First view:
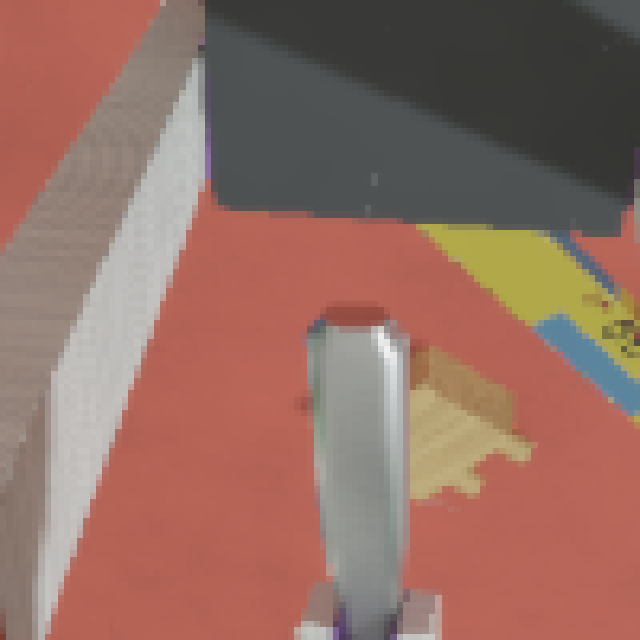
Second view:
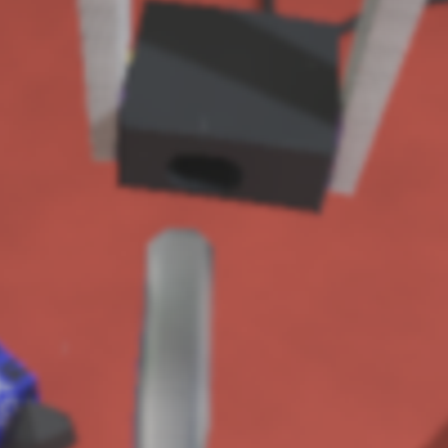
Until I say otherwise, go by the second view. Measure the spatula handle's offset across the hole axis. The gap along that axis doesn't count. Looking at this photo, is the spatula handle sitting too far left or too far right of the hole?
It's sitting too far left.
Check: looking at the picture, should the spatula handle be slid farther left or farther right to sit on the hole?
Farther right
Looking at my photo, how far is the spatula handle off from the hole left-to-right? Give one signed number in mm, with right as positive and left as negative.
-2.7 mm
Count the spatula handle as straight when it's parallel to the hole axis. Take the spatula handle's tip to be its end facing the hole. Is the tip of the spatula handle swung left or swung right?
It's swung left.
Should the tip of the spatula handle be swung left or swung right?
It should be swung right.
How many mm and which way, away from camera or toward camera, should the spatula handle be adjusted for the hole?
4.5 mm away from the camera.
